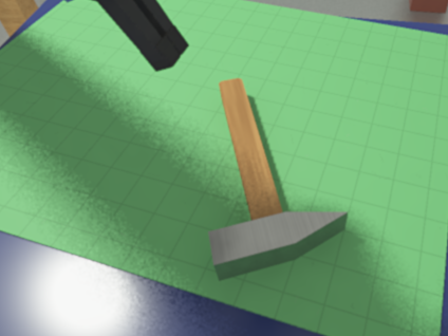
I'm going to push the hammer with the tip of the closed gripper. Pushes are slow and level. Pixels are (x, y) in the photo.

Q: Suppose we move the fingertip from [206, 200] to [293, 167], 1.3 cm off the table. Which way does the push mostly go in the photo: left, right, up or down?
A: right

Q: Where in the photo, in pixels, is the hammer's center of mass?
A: [266, 230]

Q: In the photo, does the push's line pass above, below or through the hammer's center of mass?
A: Above it

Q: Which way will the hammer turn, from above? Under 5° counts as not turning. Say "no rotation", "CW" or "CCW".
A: CW
